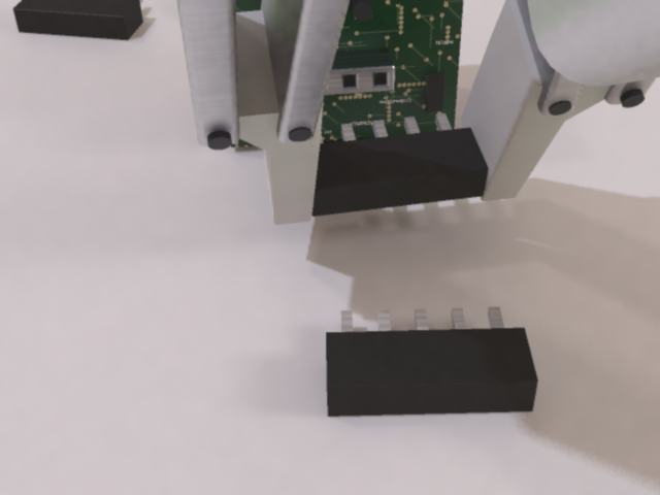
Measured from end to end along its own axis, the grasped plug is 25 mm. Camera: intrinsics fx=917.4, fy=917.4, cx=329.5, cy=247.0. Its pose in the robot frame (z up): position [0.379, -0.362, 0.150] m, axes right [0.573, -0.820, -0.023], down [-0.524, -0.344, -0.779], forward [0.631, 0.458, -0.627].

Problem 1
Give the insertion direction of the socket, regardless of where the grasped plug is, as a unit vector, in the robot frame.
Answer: [0.76, 0.65, 0.00]
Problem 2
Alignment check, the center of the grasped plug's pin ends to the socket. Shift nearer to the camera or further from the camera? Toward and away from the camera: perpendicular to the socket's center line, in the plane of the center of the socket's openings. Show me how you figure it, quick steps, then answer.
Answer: Leading end at [377, 124], socket at [319, 84]
Gap along the axis ≈ 15.3 mm
Pushed straight in, it lands at [369, 93]
Its miss has a component of 21.0 px further from the camera
Scale that way ≈ 3.4 px/mm
Offset = 21.0 / 3.4 = 6.2 mm
Final answer: Nearer
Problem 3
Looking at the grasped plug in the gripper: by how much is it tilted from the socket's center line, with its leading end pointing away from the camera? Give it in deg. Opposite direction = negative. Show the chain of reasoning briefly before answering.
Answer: Leading end at [377, 124]
20 mm back along its center line: [395, 178]
If it were straight, that would be at [389, 169]
The difference has a component of 11.2 px further from the camera
At about 3.52 px/mm, that's 11.2 / 3.52 = 3.2 mm
Its back end leans asin(3.2 / 20) = 9° that way, so its leading end points nearer to the camera
Final answer: -9
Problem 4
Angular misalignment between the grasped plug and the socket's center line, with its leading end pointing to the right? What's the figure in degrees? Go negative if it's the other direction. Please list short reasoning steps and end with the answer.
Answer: Leading end at [377, 124]
20 mm back along its center line: [395, 178]
If it were straight, that would be at [389, 169]
The difference has a component of 4.1 px to the right
At about 4.31 px/mm, that's 4.1 / 4.31 = 1.0 mm
Its back end leans asin(1.0 / 20) = 3° that way, so its leading end points to the left
Final answer: -3
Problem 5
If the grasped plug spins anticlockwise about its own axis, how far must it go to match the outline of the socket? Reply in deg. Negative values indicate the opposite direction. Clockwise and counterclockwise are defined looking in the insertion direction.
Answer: 1
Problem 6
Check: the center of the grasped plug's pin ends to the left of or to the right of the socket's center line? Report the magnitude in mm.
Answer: 12.2 mm right
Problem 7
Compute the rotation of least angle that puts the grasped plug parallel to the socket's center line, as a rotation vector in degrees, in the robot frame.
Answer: [-6, 6, -4]
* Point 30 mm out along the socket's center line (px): [330, 146]
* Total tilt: 10°
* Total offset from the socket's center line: 13.7 mm
